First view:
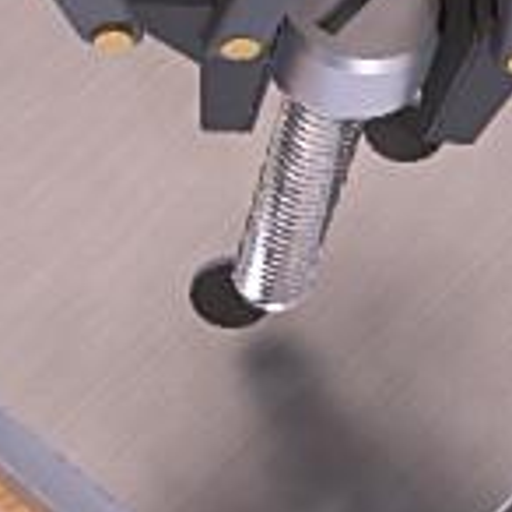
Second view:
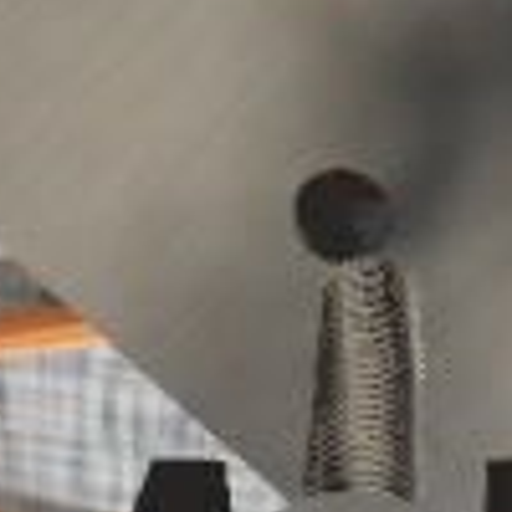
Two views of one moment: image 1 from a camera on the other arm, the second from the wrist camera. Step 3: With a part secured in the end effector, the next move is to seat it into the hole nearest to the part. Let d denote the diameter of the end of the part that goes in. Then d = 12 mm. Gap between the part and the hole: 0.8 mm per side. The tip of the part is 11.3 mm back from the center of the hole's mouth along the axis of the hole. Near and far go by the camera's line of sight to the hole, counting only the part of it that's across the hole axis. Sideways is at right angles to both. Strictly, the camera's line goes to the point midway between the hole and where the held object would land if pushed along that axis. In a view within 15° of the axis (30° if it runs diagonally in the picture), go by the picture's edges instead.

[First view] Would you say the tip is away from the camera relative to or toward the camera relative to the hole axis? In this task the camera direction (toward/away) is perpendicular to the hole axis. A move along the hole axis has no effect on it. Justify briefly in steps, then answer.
The first view: tip at (270, 278), hole at (232, 291)
The second view: tip at (371, 297), hole at (343, 218)
Let g be the gap along the axis, d the offset away from the first view's camera, and s the offset to the right in the first view
s ≈ 5.9 mm
In the first view it looks 2.0 mm out along the axis: 0.53 g + 0.85 d - 0.01 s = 2.0
In the second view it looks 7.3 mm out along the axis: 0.45 g - 0.84 d - 0.3 s = 7.3
Solving: g = 11.4 mm, d = -4.7 mm
Answer: Toward
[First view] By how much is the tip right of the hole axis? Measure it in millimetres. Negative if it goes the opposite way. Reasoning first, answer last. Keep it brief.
Tip at (270, 278), hole at (232, 291)
Gap along the axis ≈ 11.3 mm
Pushed straight in, it lands at (269, 318)
Its miss has a component of 37.9 px right
Scale that way ≈ 6.41 px/mm
Offset = 37.9 / 6.41 = 5.9 mm
Answer: 5.9
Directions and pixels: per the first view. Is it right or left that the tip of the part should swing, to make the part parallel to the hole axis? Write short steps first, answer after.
Tip at (270, 278)
50 mm back along its center line: (334, 76)
If it were straight, that would be at (278, 73)
The difference has a component of 56.3 px right
At about 7.63 px/mm, that's 56.3 / 7.63 = 7.4 mm
Its rear end leans asin(7.4 / 50) = 9° that way, so its tip points left
Answer: Right
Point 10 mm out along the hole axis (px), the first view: (232, 256)
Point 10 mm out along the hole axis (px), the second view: (327, 251)
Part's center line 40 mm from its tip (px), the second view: (362, 489)
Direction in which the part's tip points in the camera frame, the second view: [0.00, -0.54, 0.84]
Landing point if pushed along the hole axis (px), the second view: (386, 256)
